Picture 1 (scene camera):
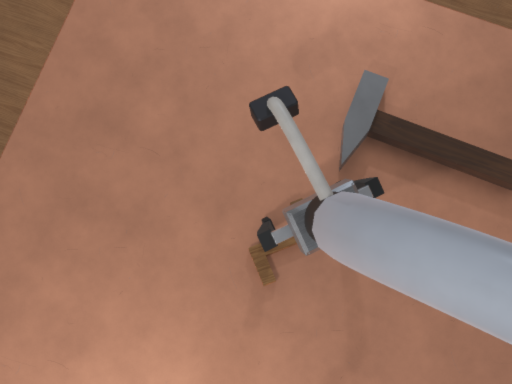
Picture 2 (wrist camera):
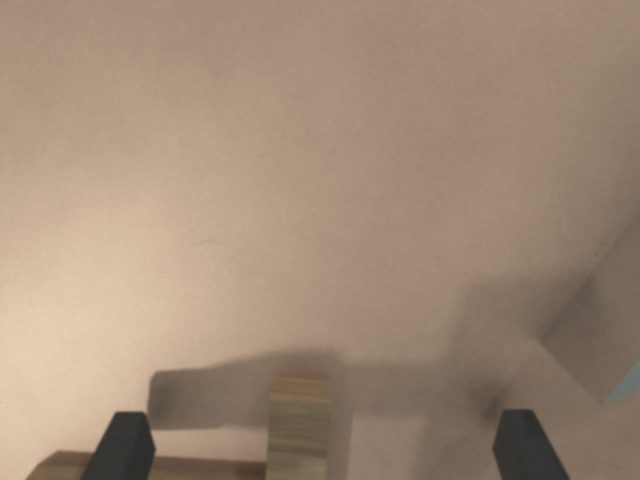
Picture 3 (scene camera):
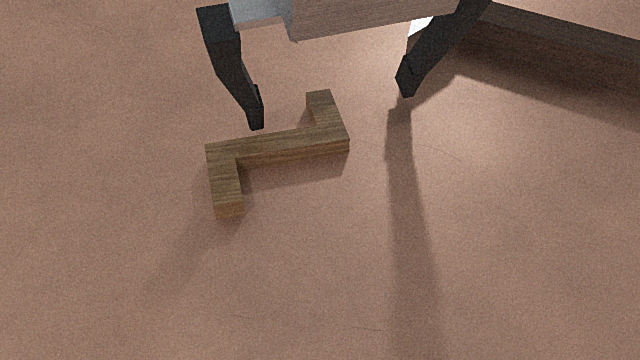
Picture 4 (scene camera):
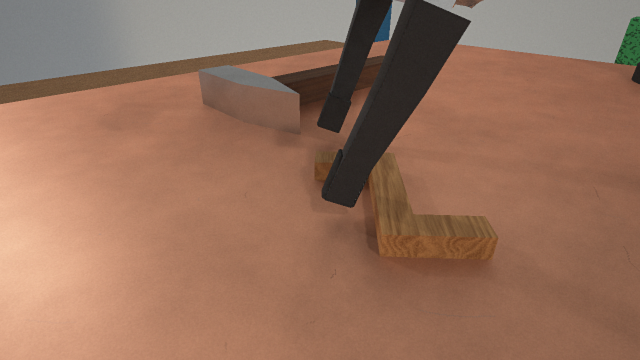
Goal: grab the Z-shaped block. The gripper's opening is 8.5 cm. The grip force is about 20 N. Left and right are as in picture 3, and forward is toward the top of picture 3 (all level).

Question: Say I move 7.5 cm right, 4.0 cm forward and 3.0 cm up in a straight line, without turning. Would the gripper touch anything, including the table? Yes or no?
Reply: No
